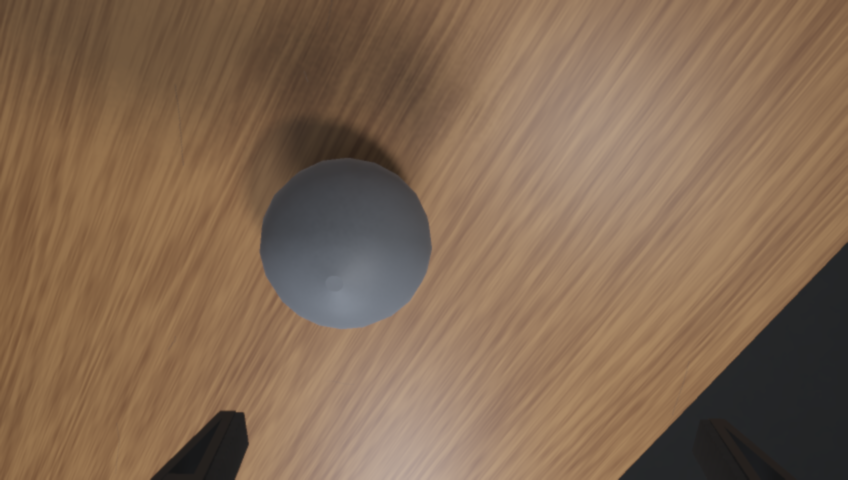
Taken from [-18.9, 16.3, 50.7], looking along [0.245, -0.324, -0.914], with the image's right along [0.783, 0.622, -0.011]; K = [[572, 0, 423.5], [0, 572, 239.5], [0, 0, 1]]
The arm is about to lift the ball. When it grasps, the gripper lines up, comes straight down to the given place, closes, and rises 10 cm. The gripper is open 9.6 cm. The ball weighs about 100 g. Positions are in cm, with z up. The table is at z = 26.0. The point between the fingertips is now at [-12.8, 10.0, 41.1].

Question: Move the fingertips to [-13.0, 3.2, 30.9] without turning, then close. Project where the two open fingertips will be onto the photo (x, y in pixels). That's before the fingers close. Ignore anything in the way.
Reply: [230, 350] and [460, 353]

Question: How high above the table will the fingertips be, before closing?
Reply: 4.9 cm

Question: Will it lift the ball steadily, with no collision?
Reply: No

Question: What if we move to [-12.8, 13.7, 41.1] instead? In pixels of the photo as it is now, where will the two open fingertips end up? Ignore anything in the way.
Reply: [346, 312] and [842, 320]

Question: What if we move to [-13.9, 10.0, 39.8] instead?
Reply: [222, 364] and [639, 371]

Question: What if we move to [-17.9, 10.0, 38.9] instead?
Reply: [85, 250] and [505, 256]

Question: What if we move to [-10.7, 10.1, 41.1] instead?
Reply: [329, 469] and [760, 476]

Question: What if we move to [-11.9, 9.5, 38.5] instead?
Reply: [294, 386] and [659, 391]

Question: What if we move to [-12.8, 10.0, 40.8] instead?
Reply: [251, 417] and [688, 424]
